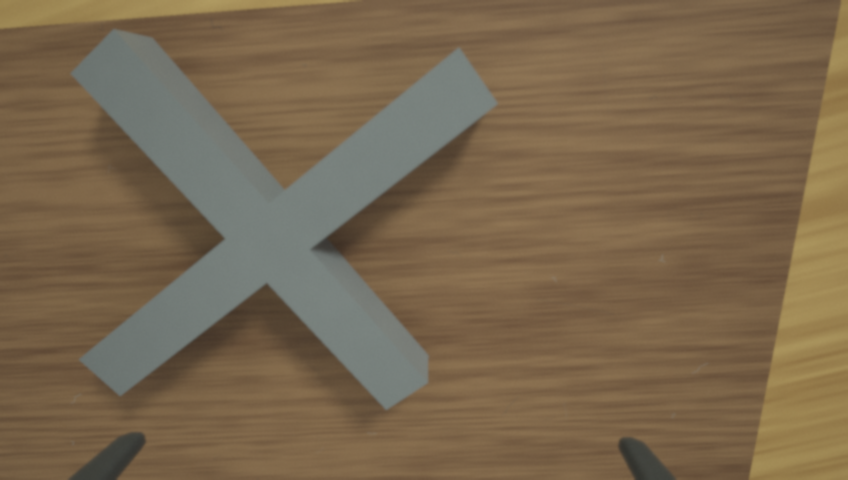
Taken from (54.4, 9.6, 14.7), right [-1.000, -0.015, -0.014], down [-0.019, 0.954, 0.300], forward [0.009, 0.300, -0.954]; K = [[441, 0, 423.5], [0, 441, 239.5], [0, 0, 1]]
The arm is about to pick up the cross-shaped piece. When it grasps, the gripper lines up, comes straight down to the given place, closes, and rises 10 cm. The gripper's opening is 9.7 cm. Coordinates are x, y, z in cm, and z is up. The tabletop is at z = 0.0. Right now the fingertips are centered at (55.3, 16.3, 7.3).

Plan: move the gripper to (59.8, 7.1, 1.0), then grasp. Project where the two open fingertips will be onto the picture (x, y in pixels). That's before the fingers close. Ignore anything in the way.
(68, 1) and (413, 0)

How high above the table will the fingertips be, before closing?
1.0 cm

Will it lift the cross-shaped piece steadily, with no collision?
No.

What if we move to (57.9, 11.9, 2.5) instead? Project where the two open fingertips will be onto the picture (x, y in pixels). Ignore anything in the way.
(130, 184) and (477, 185)

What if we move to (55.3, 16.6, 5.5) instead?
(192, 396) and (586, 400)
